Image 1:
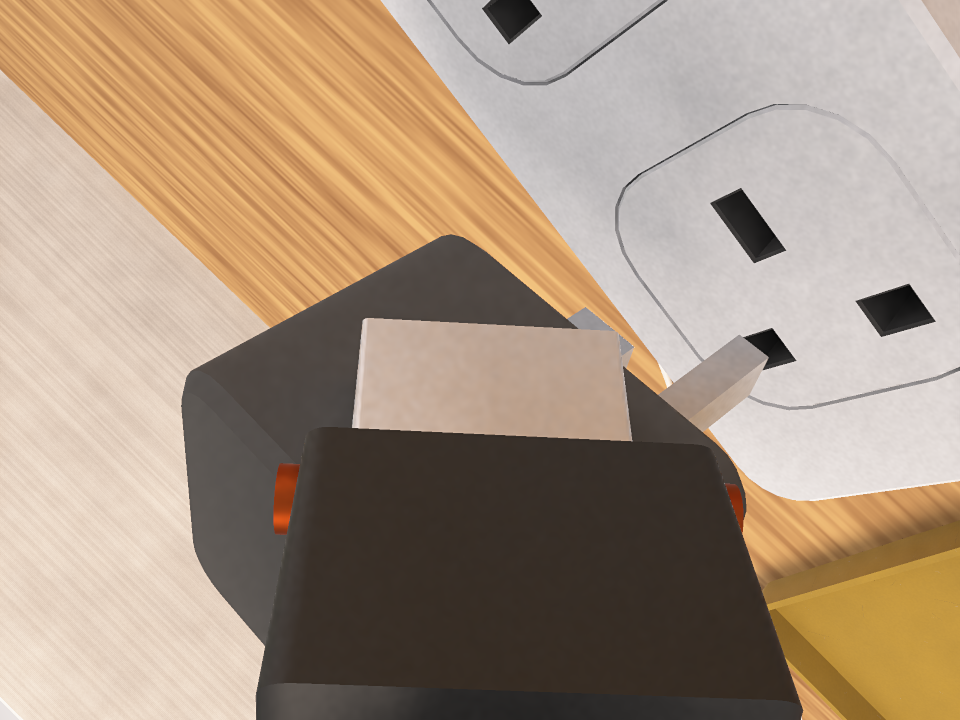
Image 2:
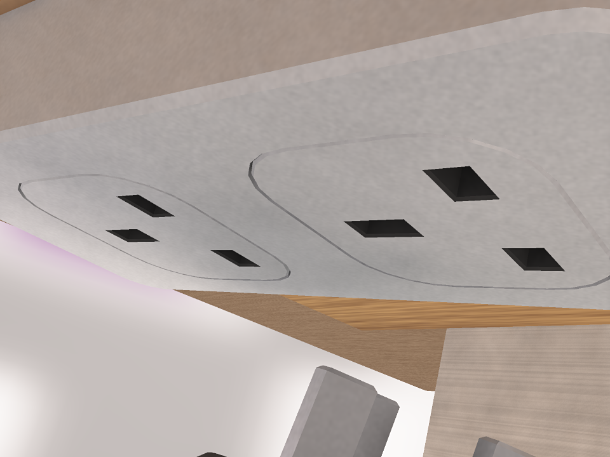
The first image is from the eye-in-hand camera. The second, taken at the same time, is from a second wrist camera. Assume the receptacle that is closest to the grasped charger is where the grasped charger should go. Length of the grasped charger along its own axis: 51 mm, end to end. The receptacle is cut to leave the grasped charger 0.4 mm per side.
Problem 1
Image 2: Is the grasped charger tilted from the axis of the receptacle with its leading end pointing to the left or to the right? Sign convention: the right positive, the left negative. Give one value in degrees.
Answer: 9
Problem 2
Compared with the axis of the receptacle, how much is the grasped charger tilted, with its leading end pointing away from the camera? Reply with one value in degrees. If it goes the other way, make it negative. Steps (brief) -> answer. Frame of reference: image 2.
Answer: If it were straight, the grasped charger would be seen about 82° from end-on
It's seen about 88° from end-on
Its back end leans 88 - 82 = 6° further from the camera, so its leading end points nearer to the camera
Final answer: -6
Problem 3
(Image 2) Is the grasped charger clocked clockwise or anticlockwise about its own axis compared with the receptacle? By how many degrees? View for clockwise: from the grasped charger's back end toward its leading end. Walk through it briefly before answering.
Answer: Across its leading end, its midline runs from [300, 358] to [491, 441]
Matched to the receptacle, that would run from [336, 371] to [448, 425]
So it's rolled about 33° anticlockwise
Final answer: Anticlockwise, 33 degrees
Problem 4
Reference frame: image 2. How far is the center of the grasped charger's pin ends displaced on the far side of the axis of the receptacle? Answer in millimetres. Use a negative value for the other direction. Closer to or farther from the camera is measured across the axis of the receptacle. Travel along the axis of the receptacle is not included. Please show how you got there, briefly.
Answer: Image 2: leading end at [398, 401], receptacle at [431, 227]
Image 1: leading end at [654, 374], receptacle at [782, 273]
Let g be the gap along the axis, d the offset away from image 2's camera, and s the offset to the right in image 2
s ≈ 0.3 mm
In image 2 it looks 22.4 mm out along the axis: 0.93 g + 0.37 d = 22.4
In image 1 it looks -3.9 mm across the axis (right is positive): -0.81 d + 0.59 s = -3.9
Solving: g = 22.1 mm, d = 5.0 mm
Final answer: 5.0
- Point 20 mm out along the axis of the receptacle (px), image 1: [700, 371]
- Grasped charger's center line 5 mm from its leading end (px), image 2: [384, 439]
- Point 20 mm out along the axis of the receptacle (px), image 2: [401, 377]
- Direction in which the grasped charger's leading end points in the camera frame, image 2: [0.38, -0.90, 0.20]
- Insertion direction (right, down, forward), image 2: [0.24, -0.91, 0.32]
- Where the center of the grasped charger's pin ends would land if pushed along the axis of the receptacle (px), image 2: [431, 241]
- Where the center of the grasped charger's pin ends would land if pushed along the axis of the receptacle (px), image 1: [746, 268]
